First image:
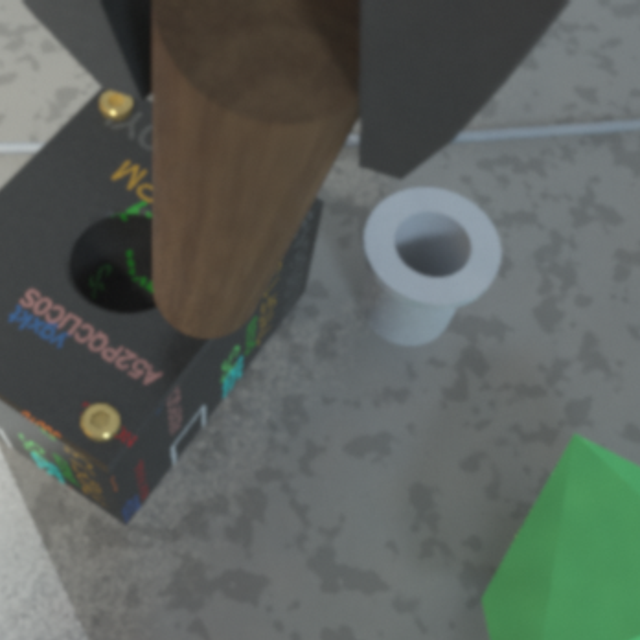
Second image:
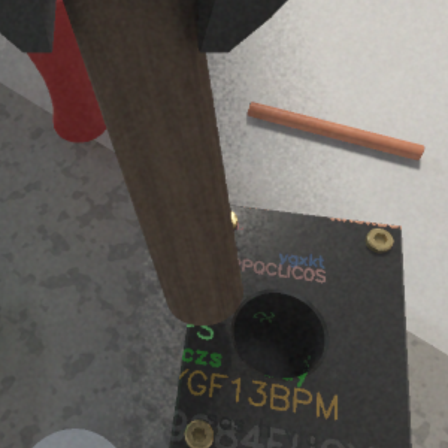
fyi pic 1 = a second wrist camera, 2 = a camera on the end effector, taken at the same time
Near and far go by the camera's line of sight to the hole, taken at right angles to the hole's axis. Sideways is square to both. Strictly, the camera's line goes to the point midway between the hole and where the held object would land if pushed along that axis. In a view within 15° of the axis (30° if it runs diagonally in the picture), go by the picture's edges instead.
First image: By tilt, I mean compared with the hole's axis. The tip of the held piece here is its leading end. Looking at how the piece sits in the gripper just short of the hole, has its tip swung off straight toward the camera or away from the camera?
Its tip has swung 18° away from the camera.

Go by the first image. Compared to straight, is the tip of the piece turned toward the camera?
No

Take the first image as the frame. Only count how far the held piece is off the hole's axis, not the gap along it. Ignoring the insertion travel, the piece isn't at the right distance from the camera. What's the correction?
Move it farther from the camera.

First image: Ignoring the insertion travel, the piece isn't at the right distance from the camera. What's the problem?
It's too close to the camera.

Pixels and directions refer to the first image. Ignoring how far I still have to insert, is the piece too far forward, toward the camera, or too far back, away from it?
It's too far forward.

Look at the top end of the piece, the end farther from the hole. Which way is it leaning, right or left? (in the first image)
Right

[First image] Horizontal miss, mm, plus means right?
11.7 mm

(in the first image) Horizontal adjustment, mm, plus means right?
-11.7 mm
